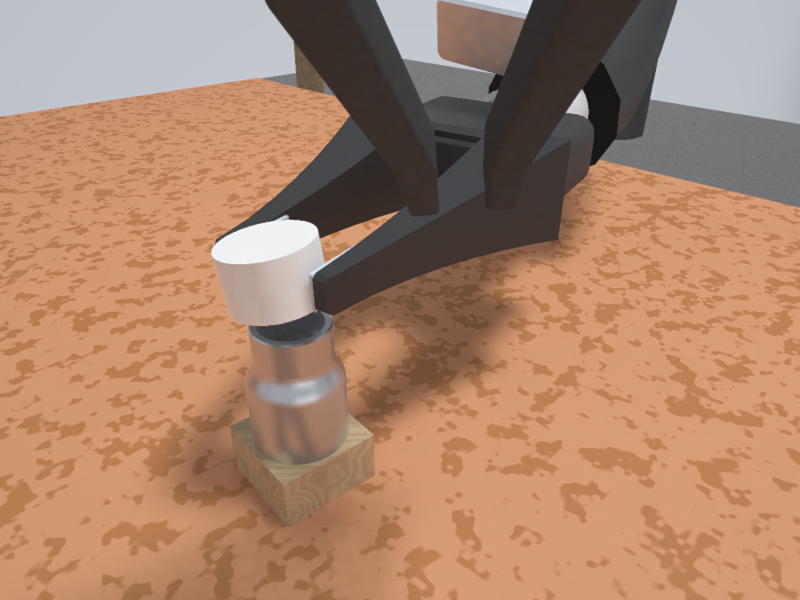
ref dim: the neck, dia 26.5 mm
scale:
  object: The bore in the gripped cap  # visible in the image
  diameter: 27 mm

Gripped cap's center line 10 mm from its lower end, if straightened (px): (277, 270)
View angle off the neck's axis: 59 degrees
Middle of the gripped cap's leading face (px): (280, 300)
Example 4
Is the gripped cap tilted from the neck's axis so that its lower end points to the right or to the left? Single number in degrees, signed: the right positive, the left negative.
8
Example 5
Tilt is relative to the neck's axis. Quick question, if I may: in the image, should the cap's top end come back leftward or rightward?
It should come back 8° rightward.
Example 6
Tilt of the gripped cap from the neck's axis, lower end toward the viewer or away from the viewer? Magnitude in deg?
Toward, 3 degrees
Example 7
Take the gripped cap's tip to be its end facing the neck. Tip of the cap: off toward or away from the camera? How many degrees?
Toward, 3°
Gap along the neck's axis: 8.9 mm
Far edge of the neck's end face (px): (288, 302)
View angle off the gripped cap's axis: 64 degrees
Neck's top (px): (290, 322)
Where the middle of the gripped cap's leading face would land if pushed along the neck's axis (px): (283, 324)
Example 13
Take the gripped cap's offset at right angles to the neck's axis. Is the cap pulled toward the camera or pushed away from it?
pulled
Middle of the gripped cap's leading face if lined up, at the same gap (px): (288, 297)
